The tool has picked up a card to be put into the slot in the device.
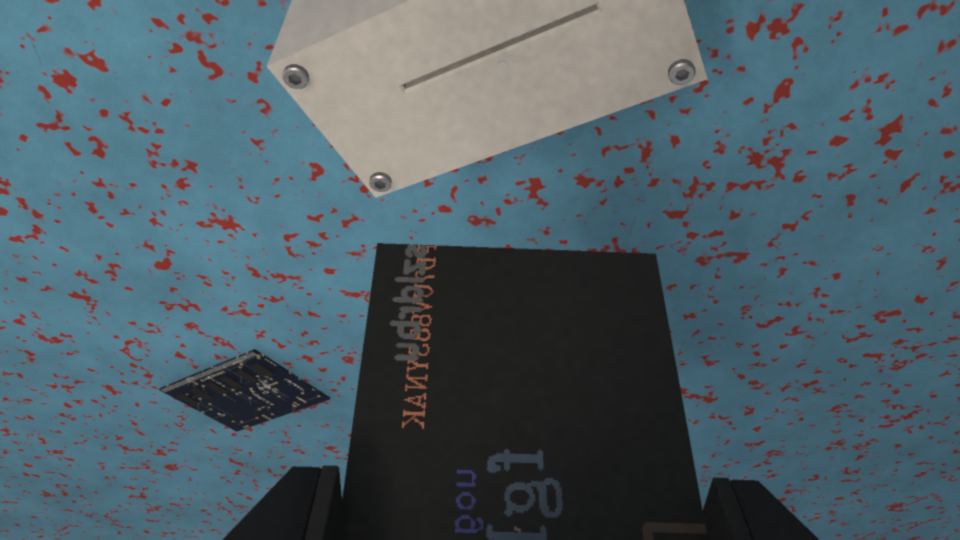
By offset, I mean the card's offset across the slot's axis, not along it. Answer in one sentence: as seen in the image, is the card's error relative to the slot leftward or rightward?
Its error is rightward.
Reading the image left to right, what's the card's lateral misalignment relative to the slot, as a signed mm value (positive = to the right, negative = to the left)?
+5.4 mm
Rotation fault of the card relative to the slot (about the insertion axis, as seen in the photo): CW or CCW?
CW
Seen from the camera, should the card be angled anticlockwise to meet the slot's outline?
Yes
